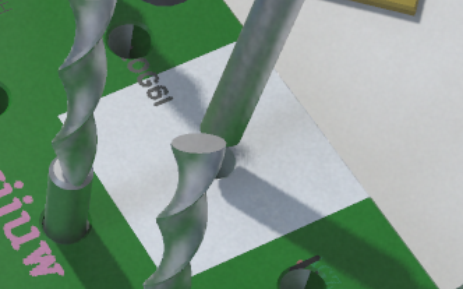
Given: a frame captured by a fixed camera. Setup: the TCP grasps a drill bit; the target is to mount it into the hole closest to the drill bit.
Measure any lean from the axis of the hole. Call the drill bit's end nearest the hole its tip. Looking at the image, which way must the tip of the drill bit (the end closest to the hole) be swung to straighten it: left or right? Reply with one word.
right

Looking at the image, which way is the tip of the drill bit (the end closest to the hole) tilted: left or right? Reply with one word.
left

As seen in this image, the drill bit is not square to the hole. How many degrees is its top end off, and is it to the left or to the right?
9.0 degrees, to the right

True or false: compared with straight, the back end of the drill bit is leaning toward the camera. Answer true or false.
false
